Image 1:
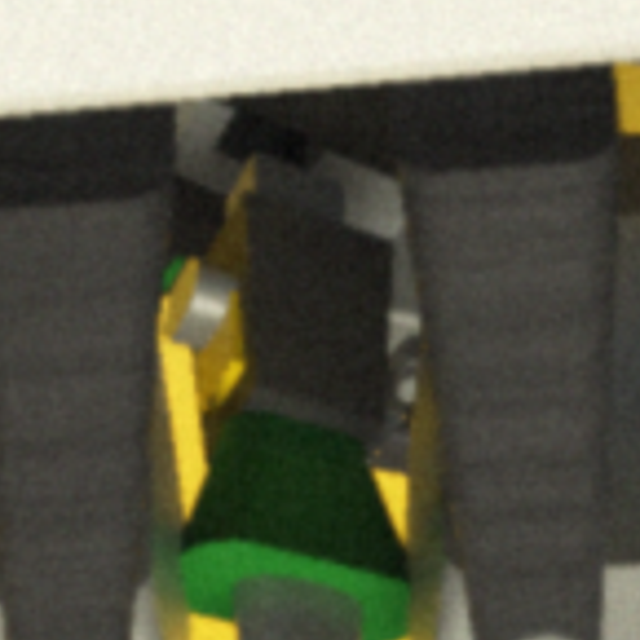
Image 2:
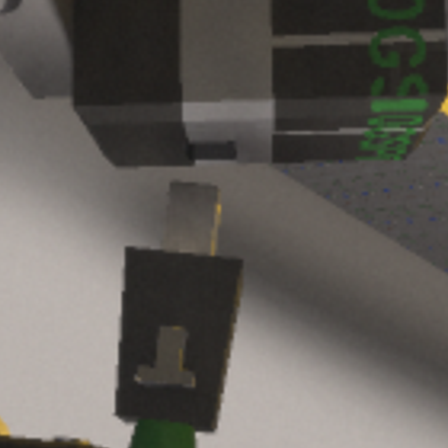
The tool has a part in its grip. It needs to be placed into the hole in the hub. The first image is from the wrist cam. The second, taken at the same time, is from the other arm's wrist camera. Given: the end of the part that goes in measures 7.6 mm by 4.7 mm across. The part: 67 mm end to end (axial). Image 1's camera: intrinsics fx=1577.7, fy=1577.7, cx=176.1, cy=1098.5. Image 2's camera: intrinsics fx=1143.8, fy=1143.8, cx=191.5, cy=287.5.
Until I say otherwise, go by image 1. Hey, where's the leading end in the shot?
[284, 190]

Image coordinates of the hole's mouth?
[270, 147]

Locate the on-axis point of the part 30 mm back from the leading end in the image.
[295, 527]

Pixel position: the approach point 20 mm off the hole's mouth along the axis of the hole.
[240, 376]

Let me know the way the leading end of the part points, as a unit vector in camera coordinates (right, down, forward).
[-0.01, -0.96, 0.27]

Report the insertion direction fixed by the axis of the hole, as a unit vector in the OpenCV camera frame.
[0.12, -0.98, 0.18]

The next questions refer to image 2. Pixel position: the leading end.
[196, 193]

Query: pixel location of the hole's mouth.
[211, 151]

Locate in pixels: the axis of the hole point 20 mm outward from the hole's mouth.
[214, 350]

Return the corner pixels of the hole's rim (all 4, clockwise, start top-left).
[183, 142], [235, 141], [237, 159], [188, 160]

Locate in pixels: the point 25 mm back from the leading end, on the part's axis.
[164, 446]

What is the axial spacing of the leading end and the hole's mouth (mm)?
4.4 mm

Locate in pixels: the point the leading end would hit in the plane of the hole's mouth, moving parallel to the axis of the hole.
[195, 149]

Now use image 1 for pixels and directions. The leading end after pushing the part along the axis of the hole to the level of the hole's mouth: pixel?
[290, 140]

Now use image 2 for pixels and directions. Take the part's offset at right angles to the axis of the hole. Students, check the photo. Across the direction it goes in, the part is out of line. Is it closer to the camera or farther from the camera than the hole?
Closer

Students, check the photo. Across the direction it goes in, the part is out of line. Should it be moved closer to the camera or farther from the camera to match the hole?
Farther

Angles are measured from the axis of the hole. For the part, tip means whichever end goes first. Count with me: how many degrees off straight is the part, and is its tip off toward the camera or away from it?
5 degrees, away from the camera.

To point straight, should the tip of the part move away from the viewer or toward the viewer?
toward

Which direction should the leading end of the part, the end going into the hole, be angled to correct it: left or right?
left

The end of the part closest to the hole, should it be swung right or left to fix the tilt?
It should be swung left.

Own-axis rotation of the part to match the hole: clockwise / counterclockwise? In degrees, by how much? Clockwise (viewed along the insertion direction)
Counterclockwise, 1°

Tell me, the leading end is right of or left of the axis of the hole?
Left

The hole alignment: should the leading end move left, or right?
Right
